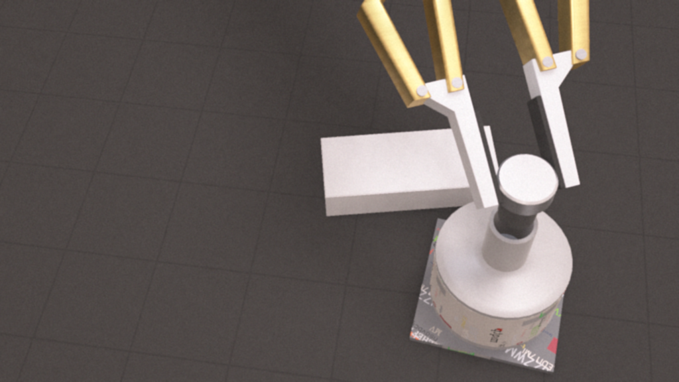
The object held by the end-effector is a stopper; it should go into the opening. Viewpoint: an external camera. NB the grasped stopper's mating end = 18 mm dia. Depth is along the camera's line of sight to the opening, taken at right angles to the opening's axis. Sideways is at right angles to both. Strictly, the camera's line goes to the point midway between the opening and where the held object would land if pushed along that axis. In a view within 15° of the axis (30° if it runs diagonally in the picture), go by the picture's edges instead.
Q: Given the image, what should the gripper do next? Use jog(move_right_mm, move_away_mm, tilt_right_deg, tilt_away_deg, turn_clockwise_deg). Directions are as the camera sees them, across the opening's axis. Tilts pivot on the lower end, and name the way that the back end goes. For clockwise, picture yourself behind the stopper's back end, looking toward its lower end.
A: jog(0.0, 0.0, 0, 0, 0)
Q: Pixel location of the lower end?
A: [516, 212]
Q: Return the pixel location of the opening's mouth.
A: [513, 222]
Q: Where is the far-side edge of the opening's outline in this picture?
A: [518, 205]
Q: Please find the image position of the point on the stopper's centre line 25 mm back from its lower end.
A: [526, 181]
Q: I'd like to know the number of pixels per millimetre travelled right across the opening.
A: 2.3
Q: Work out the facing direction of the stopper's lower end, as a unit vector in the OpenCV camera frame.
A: [0.03, 0.54, 0.84]
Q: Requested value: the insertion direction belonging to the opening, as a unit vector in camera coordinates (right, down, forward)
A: [0.03, 0.54, 0.84]
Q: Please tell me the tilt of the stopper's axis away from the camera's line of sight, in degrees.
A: 32°
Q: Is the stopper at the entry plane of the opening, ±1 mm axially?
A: No
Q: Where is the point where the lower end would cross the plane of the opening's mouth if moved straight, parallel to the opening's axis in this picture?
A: [513, 222]
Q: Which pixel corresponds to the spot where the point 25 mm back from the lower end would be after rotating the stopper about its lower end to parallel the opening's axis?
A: [526, 181]
